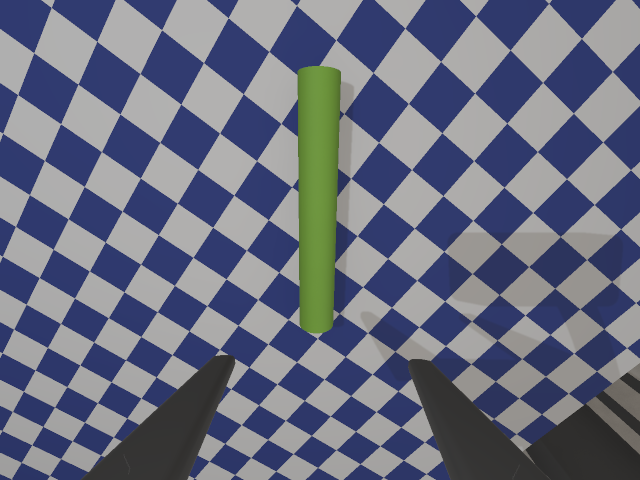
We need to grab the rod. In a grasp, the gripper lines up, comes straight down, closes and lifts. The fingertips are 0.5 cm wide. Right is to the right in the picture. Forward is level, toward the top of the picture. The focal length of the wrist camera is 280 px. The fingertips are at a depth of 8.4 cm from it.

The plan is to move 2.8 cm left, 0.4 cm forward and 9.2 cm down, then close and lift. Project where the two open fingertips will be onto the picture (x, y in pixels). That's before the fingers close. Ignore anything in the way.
[234, 249] and [319, 251]

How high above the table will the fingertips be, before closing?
0.8 cm

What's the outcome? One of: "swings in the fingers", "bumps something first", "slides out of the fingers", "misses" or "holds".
bumps something first

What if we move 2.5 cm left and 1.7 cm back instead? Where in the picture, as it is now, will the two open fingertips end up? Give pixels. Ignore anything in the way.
[161, 403] and [323, 406]

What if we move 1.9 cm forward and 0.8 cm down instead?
[238, 292] and [406, 295]

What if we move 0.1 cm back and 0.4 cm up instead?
[231, 373] and [411, 376]
